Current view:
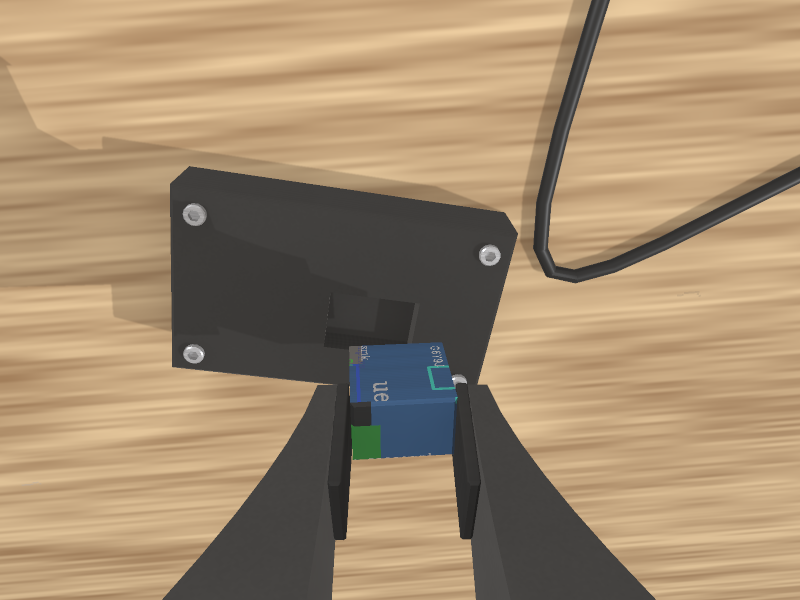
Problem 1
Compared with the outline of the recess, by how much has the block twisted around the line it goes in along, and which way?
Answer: Anticlockwise, 9°.
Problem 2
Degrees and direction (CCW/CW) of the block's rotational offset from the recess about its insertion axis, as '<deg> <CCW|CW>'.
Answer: 9 CCW
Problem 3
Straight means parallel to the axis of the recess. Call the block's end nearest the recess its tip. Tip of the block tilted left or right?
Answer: Left
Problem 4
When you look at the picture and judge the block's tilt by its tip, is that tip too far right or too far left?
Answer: The tip is too far left.
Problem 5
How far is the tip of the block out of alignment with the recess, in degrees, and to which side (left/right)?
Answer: 2 degrees, left
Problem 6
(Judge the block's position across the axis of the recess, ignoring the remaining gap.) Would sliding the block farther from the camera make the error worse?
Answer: Yes
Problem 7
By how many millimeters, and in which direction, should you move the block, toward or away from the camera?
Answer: 3.8 mm toward the camera
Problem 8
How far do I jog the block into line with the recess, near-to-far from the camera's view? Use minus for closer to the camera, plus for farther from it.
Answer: -3.8 mm
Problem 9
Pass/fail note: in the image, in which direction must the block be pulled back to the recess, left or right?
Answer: Left
